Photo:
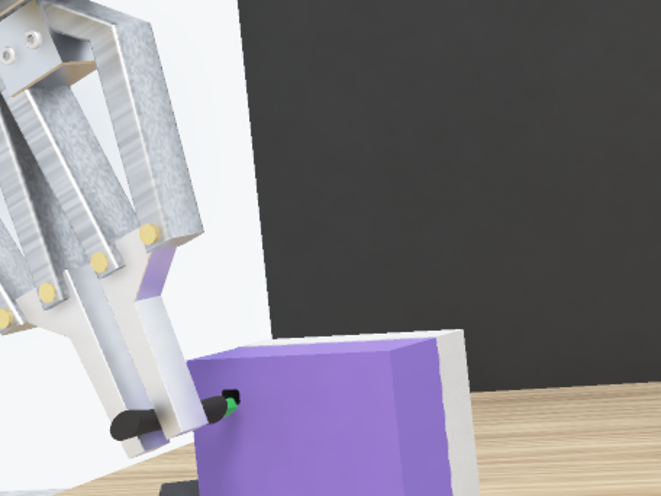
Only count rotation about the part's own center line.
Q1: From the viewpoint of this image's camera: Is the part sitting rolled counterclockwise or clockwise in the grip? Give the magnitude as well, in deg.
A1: 10° counterclockwise
